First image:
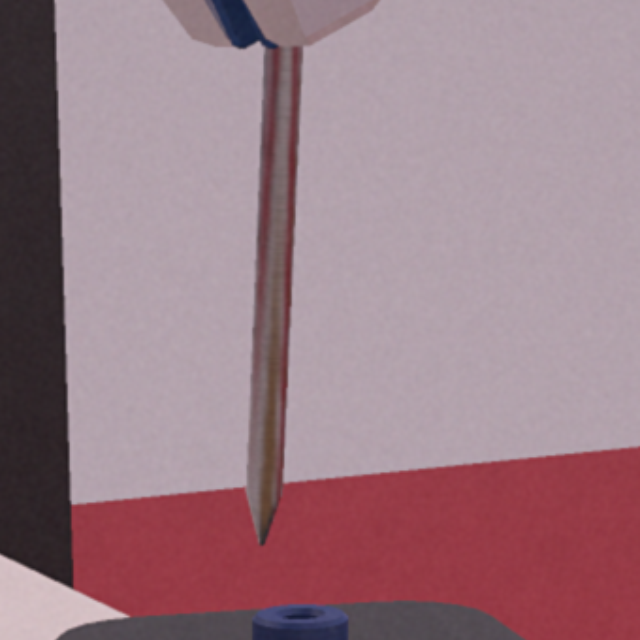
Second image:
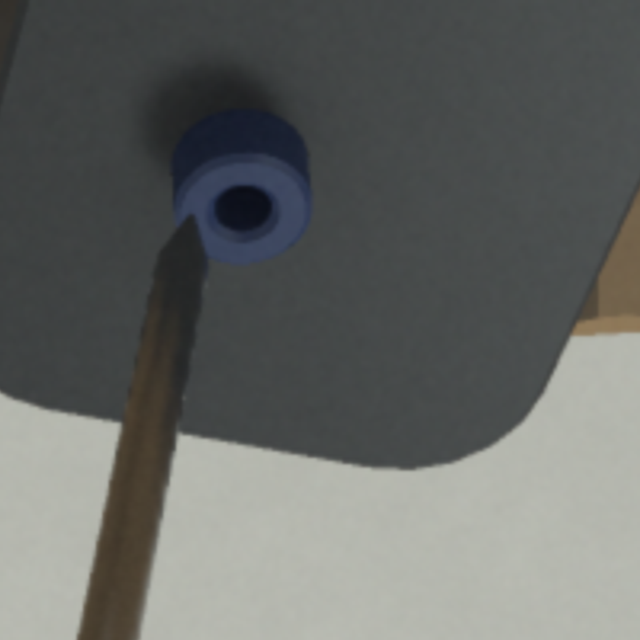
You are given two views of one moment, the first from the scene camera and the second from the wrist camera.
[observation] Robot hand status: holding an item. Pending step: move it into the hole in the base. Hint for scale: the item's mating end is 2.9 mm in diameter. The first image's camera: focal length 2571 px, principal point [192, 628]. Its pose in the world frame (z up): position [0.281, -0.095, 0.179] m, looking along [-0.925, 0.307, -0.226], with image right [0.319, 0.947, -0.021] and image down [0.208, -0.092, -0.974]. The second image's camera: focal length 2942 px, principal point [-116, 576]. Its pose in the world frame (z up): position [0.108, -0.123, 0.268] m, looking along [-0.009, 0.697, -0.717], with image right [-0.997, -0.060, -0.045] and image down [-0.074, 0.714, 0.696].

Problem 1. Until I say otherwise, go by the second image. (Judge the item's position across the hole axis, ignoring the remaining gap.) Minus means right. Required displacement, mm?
-2.9 mm
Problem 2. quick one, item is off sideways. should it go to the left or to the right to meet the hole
to the right
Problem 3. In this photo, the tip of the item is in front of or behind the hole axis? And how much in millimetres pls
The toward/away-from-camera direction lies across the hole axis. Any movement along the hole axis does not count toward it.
5.3 mm in front
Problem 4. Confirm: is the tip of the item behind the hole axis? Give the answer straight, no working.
No
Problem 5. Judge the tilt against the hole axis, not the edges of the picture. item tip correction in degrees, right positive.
-8
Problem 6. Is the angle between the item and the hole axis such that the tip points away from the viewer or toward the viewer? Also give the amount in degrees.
1 degree away
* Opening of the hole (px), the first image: [300, 613]
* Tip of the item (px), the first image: [262, 544]
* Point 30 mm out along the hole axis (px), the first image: [295, 248]
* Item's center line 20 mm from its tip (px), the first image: [272, 300]
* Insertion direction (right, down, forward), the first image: [0.02, 0.97, 0.23]
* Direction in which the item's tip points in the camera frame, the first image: [-0.03, 0.93, 0.36]
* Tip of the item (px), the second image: [191, 216]
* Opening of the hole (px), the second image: [243, 213]
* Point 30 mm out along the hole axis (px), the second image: [268, 576]
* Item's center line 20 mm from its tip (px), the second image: [144, 455]
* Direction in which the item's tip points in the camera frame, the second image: [0.19, -0.68, 0.71]
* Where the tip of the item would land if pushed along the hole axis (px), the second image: [187, 142]
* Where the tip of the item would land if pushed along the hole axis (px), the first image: [263, 628]
